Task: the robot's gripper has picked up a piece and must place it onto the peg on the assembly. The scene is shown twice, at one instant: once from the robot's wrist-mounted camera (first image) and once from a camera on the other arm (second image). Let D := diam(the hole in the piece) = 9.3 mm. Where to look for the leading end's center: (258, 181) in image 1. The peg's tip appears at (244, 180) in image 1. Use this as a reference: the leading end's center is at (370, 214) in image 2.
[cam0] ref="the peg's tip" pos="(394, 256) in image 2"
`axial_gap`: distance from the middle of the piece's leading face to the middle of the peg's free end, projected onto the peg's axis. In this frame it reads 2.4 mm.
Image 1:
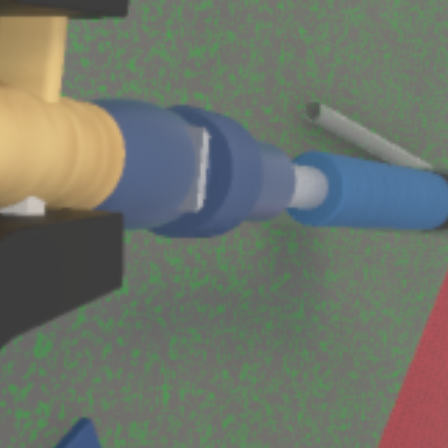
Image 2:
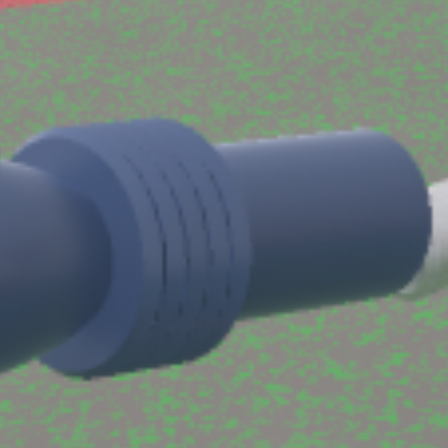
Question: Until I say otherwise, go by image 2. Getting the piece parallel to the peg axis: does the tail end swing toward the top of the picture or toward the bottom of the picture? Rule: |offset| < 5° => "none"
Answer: down
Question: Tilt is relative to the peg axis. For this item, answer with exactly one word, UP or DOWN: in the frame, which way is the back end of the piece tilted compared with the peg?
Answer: UP
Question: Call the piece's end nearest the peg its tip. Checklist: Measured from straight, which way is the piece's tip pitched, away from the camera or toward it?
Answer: The tip is pitched 4.0° away from the camera.
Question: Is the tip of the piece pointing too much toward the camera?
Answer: No
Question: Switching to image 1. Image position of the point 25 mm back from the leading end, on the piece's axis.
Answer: (202, 174)
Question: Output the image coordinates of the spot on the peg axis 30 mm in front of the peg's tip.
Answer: (143, 169)
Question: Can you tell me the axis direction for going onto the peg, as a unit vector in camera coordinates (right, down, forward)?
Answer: [0.44, 0.16, 0.89]
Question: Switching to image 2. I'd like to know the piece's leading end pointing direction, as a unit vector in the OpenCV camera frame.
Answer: [0.68, -0.12, 0.73]
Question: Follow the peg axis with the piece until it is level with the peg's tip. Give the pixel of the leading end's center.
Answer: (388, 206)
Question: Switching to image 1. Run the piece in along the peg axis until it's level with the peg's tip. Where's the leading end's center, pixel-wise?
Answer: (265, 182)
